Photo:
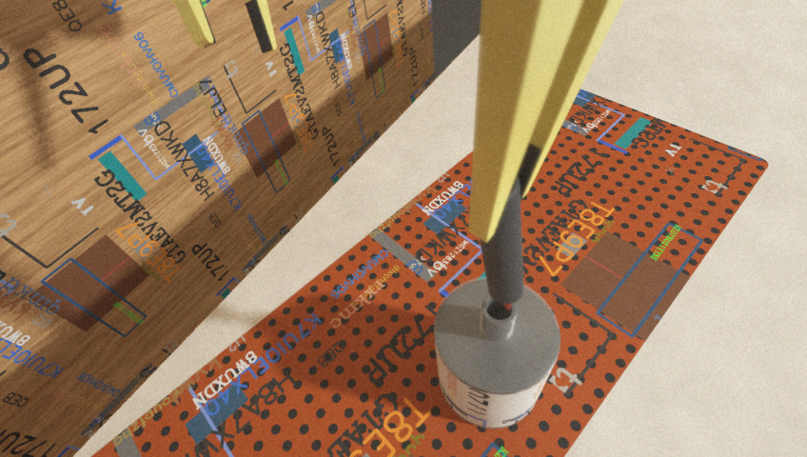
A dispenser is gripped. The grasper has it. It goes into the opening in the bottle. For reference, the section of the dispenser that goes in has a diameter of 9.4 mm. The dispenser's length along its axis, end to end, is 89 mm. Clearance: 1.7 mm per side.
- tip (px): (508, 308)
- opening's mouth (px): (499, 308)
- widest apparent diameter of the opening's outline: 27 px
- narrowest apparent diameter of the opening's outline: 23 px
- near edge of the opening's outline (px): (497, 319)
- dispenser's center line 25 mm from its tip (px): (505, 283)
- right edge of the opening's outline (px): (512, 311)
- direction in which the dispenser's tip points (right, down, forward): [0.24, 0.60, 0.76]
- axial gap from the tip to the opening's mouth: 0 mm
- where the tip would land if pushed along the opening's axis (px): (507, 308)
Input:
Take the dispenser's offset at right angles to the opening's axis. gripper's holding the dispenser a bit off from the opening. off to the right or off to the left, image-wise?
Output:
to the right
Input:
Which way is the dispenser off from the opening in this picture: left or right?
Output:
right
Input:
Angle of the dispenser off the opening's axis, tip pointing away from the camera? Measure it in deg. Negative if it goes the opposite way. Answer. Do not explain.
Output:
3
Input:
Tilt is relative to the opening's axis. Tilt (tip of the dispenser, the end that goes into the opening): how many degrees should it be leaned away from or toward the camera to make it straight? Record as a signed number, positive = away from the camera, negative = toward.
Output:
-3°
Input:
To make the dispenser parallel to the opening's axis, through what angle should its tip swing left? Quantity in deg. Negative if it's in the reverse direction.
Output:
8
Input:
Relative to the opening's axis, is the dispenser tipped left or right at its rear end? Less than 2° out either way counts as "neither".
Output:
left
